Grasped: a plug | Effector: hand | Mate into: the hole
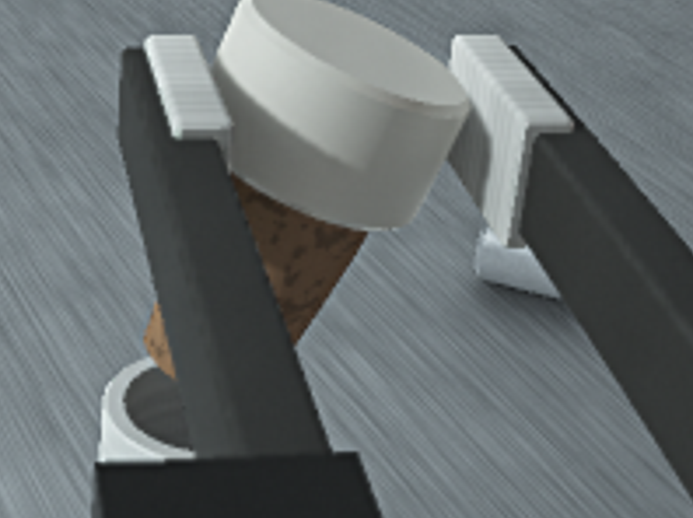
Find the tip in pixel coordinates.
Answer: (205, 360)

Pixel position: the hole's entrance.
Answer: (205, 403)

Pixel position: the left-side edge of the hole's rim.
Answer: (123, 396)

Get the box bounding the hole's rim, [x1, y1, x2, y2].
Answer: [123, 358, 287, 452]

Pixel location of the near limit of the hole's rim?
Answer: (201, 452)

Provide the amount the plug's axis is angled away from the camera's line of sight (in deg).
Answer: 63

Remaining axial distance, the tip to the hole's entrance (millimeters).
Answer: 7 mm

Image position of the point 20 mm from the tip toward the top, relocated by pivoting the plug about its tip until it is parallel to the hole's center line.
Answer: (217, 219)

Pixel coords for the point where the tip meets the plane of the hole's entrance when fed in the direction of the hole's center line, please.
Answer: (201, 409)

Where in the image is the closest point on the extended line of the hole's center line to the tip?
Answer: (209, 355)

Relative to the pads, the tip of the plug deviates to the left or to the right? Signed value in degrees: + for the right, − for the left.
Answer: -20

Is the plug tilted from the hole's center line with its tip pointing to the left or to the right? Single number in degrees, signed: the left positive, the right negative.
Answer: 20

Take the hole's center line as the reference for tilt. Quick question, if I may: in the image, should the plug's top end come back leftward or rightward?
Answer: It should come back 20° leftward.

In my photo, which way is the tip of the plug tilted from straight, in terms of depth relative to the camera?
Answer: Toward the camera

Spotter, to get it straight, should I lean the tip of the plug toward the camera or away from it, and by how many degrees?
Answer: Away from the camera, 4°

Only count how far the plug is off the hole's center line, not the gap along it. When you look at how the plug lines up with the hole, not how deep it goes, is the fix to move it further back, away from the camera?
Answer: Yes

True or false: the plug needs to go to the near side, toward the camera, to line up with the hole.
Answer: False

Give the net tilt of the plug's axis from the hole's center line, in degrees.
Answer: 20
